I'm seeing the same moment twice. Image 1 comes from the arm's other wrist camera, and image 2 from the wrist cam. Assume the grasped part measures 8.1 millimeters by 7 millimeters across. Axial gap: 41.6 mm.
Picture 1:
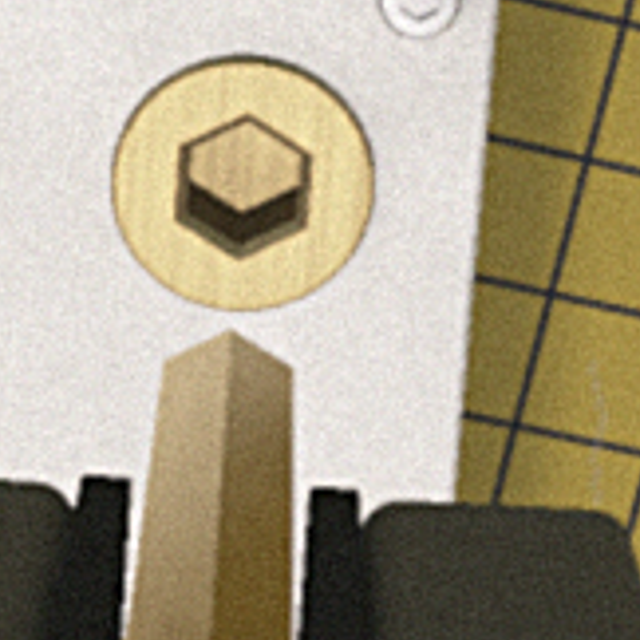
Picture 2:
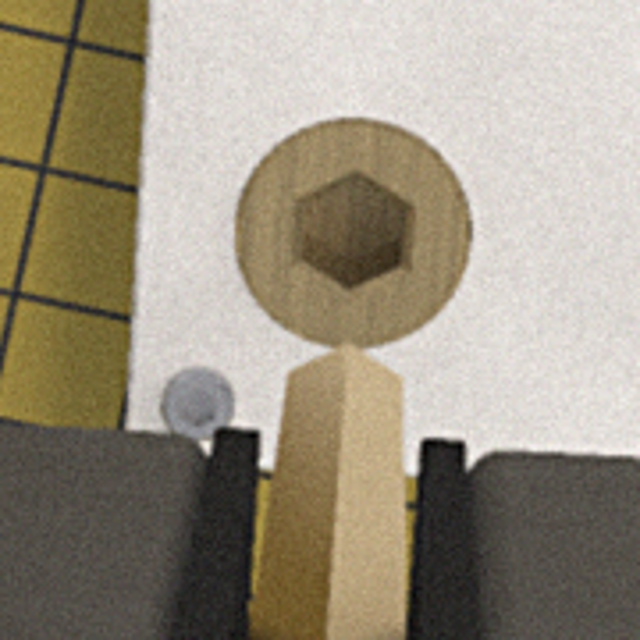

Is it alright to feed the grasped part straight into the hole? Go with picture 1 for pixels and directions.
Yes. It's lined up and straight, so slide it straight in.
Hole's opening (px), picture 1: (243, 187)
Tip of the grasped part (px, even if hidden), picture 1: (226, 396)
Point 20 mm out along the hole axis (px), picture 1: (237, 273)
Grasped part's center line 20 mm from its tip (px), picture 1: (216, 539)
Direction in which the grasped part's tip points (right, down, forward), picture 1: [-0.09, -0.22, 0.97]
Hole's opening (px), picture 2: (353, 237)
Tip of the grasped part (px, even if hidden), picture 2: (343, 404)
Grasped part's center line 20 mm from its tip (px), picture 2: (335, 523)
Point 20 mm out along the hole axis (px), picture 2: (348, 309)
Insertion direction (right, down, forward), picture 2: [-0.10, -0.18, 0.98]
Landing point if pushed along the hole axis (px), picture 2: (355, 233)
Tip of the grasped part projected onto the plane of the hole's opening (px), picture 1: (240, 191)
